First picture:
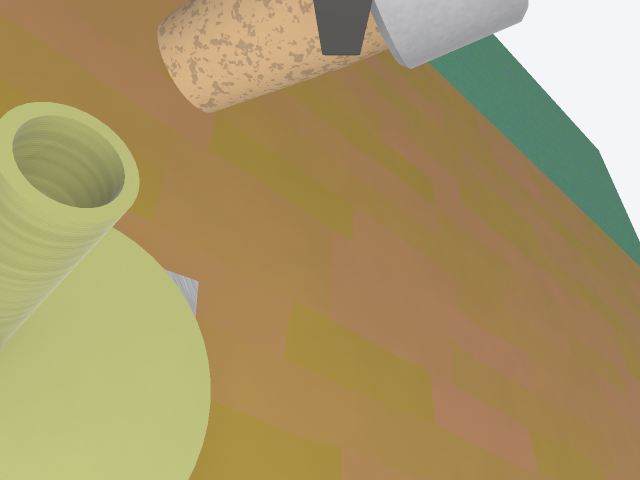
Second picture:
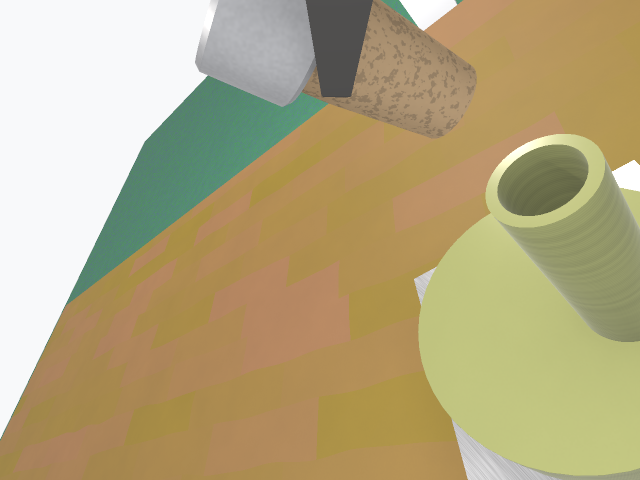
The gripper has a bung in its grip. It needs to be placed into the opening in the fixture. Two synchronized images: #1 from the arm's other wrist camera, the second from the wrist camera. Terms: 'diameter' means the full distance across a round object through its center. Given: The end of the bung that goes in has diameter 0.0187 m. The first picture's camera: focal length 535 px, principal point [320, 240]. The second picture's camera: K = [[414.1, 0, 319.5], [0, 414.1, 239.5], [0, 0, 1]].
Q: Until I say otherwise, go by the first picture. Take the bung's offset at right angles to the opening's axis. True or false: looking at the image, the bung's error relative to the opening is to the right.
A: True
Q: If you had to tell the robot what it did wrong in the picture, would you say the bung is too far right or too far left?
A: I'd say it's too far right.
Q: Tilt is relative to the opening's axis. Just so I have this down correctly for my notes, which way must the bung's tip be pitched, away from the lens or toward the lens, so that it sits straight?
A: Away
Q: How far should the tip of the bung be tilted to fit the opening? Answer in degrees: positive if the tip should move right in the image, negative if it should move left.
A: +20.3°
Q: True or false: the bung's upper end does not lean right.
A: false
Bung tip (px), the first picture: [191, 65]
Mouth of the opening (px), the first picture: [72, 160]
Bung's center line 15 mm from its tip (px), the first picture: [277, 22]
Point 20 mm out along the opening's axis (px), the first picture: [122, 91]
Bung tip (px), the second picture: [448, 102]
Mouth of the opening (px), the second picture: [539, 179]
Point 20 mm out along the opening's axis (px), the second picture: [502, 124]
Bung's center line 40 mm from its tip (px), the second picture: [253, 3]
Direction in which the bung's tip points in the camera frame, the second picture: [0.89, 0.28, 0.35]
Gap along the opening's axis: 32 mm
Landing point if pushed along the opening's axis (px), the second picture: [515, 190]
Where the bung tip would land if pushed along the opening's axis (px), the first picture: [101, 176]
